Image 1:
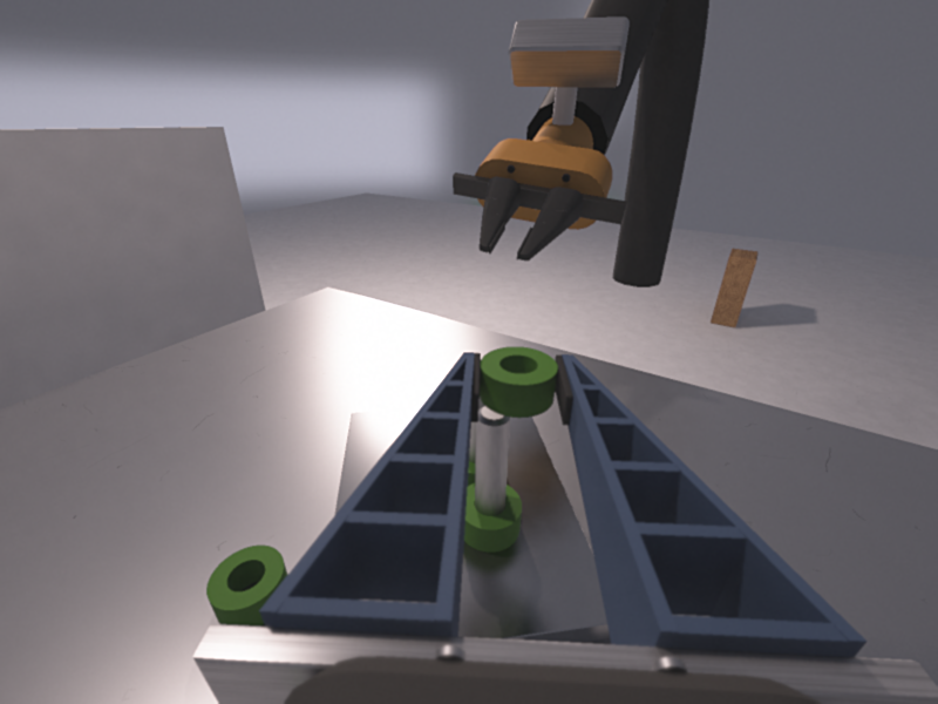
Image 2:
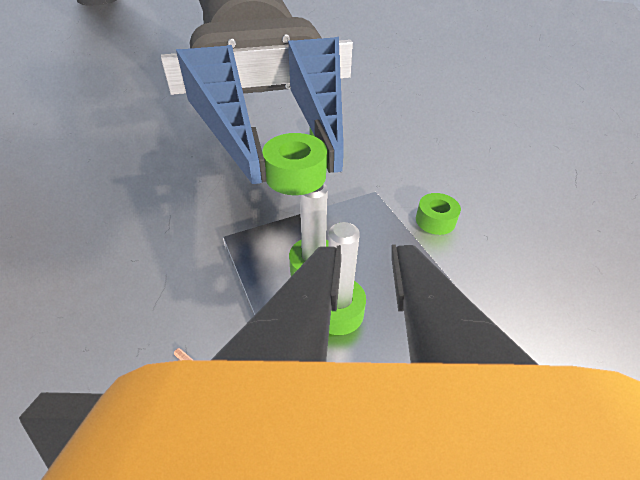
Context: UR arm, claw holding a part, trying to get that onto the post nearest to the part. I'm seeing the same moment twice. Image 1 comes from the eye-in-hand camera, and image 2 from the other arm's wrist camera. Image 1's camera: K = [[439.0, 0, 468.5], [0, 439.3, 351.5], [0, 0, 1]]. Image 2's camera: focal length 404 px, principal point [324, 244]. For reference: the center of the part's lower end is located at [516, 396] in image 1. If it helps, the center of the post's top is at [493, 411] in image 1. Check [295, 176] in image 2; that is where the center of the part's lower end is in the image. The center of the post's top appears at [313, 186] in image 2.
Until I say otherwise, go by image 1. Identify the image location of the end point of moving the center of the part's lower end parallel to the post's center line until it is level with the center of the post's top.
[515, 412]
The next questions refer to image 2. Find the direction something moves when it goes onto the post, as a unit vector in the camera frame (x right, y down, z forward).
[-0.02, 0.68, 0.73]
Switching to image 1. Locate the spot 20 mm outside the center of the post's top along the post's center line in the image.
[495, 369]
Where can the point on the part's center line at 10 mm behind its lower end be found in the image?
[517, 374]
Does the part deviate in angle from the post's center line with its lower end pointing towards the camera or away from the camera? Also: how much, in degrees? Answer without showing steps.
0.0°
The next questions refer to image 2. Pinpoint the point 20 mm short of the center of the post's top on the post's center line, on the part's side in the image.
[313, 152]
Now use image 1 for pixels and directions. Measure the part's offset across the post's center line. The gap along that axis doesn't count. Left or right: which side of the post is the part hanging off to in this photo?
right
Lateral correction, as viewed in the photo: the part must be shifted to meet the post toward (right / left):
Left
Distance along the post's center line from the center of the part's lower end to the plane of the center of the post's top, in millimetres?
8 mm
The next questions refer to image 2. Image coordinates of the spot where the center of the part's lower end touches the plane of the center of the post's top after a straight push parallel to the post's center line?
[296, 188]
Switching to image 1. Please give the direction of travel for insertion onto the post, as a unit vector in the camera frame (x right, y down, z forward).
[0.00, 0.88, 0.47]
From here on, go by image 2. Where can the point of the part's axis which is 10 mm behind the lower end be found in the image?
[295, 159]
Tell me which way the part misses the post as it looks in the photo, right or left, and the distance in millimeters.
Left, 9 millimeters
